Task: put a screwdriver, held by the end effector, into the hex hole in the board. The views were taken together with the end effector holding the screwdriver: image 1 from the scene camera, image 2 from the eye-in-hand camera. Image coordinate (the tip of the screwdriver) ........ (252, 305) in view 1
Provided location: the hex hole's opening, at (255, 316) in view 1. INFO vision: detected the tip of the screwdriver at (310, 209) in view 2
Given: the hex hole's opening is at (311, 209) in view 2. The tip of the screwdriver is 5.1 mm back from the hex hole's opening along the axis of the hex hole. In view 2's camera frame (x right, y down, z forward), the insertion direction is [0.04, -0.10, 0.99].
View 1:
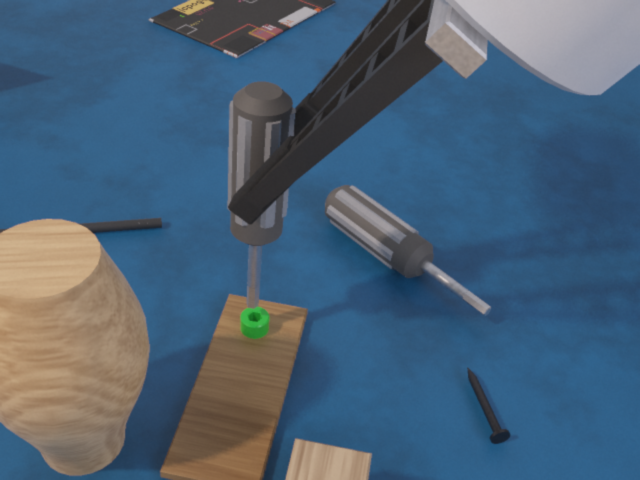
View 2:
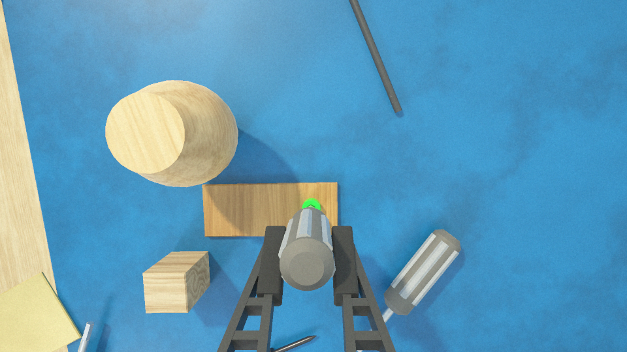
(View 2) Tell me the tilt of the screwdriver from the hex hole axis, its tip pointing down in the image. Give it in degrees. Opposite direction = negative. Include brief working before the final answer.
Tip at (310, 209)
50 mm back along its center line: (308, 237)
If it were straight, that would be at (304, 235)
The difference has a component of 1.7 px down in the image
At about 2.63 px/mm, that's 1.7 / 2.63 = 0.6 mm
Its rear end leans asin(0.6 / 50) = 1° that way, so its tip points up in the image
So: -1
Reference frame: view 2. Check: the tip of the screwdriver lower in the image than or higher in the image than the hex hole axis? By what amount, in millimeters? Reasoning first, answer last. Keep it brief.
Tip at (310, 209), hex hole at (311, 209)
Gap along the axis ≈ 5.1 mm
Pushed straight in, it lands at (311, 207)
Its miss has a component of 1.8 px up in the image
Scale that way ≈ 1.88 px/mm
Offset = 1.8 / 1.88 = 1.0 mm
So: Higher, 1.0 mm
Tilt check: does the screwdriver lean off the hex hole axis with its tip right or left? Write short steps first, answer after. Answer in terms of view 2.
Tip at (310, 209)
50 mm back along its center line: (308, 237)
If it were straight, that would be at (304, 235)
The difference has a component of 3.8 px right
At about 2.7 px/mm, that's 3.8 / 2.7 = 1.4 mm
Its rear end leans asin(1.4 / 50) = 2° that way, so its tip points left
So: Left
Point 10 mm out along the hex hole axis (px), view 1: (255, 295)
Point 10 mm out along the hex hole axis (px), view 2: (310, 213)
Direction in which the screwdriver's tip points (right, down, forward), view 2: [0.01, -0.12, 0.99]
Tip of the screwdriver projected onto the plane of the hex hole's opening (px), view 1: (252, 315)
